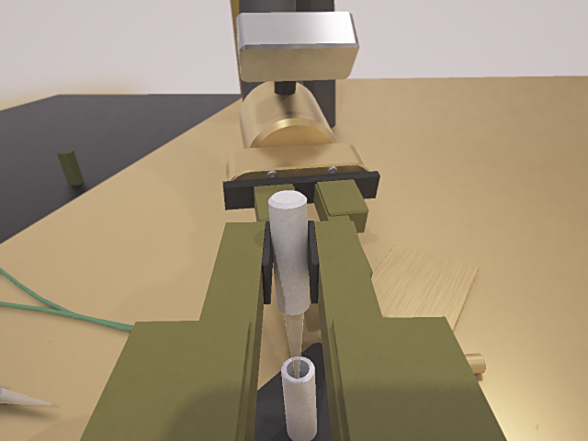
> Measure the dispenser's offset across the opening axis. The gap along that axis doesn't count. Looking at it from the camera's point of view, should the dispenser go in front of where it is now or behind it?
behind

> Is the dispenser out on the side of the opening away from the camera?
No

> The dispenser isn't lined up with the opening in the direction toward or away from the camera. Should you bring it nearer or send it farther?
Farther
